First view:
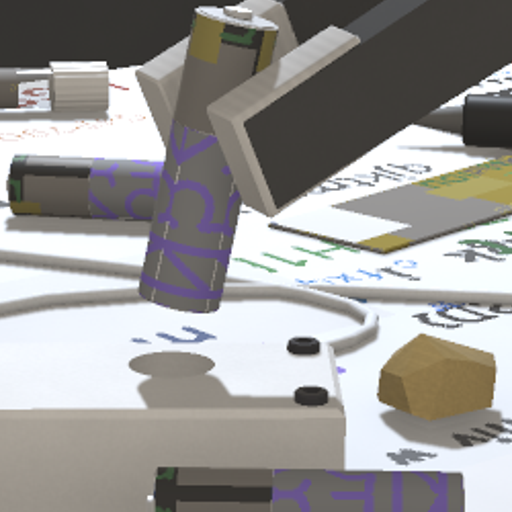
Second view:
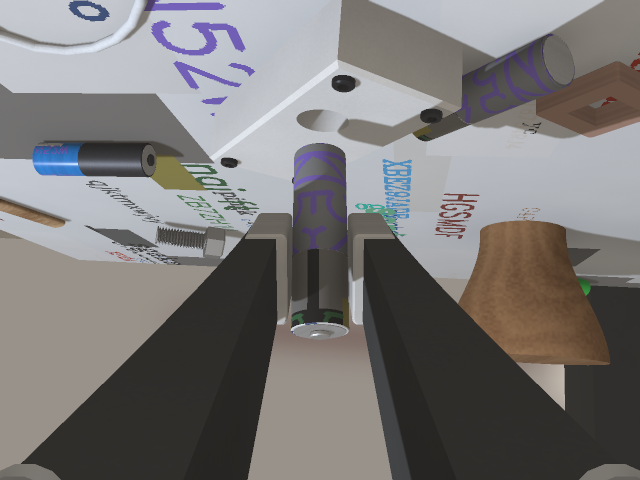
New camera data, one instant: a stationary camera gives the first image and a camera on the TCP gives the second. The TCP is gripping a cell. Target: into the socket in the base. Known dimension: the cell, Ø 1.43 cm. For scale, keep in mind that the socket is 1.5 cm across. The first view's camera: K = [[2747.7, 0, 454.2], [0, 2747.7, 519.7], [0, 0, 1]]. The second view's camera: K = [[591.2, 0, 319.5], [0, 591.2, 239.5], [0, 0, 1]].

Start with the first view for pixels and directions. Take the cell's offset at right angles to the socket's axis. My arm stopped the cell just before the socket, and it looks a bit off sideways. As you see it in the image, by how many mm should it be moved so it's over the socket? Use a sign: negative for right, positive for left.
+1.2 mm

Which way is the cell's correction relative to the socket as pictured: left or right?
Left

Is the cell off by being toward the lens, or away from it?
Away from the lens, 0.7 mm.

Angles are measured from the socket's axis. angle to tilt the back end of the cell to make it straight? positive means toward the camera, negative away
+2°

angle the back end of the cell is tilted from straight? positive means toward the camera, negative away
-2°

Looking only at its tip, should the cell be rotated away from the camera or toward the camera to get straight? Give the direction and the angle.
Away from the camera, 2°

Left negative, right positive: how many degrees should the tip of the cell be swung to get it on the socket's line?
12°
